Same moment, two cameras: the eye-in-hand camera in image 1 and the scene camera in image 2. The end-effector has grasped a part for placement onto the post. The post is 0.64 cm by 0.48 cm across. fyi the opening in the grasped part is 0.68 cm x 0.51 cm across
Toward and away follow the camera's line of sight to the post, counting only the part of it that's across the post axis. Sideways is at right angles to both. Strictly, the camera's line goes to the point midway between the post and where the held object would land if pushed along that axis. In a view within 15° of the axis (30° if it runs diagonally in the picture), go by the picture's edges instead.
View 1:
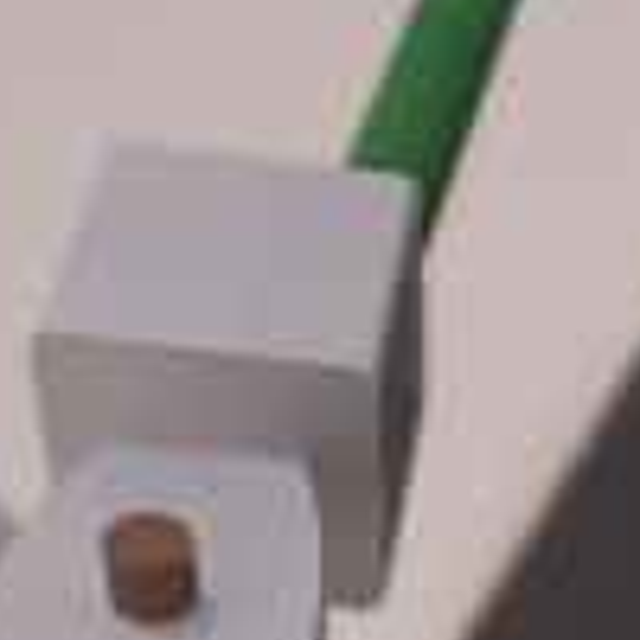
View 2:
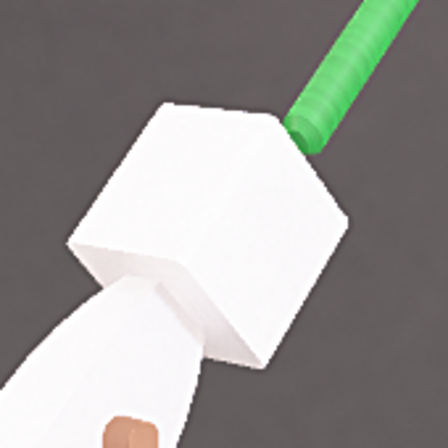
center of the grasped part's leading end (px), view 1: [271, 283]
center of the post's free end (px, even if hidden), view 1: [369, 248]
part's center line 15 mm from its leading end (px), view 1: [225, 445]
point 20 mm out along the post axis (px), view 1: [291, 441]
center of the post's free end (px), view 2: [297, 142]
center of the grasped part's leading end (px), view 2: [256, 163]
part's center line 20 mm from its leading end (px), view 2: [154, 323]
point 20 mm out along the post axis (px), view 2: [201, 287]
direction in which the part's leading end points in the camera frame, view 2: [0.44, -0.71, 0.54]
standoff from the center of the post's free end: 6.9 mm
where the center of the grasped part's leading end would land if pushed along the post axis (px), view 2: [288, 115]
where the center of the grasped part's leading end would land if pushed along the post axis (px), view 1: [298, 221]
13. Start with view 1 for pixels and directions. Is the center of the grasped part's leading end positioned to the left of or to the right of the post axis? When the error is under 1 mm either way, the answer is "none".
left
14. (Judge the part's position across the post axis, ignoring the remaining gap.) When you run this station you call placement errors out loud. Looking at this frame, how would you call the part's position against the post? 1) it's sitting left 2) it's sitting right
1
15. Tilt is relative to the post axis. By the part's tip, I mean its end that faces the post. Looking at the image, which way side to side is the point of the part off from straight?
Left
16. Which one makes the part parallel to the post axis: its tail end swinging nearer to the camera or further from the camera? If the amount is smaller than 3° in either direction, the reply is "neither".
neither
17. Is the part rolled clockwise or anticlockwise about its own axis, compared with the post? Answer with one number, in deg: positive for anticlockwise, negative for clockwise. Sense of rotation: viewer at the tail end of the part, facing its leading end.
+24
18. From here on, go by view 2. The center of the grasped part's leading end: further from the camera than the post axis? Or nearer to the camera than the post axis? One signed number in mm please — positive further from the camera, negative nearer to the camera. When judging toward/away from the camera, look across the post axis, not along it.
-3.5
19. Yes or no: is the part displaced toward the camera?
Yes
